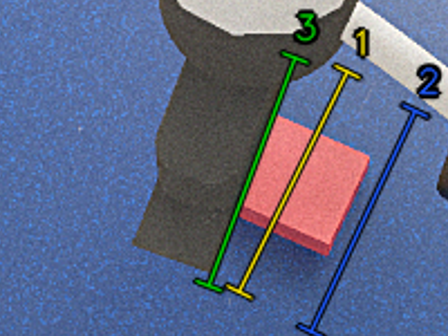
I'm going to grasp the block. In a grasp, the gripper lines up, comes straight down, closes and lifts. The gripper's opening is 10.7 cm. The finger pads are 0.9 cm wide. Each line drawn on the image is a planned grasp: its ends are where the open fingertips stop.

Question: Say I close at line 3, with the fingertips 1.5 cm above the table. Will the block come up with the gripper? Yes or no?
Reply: Yes
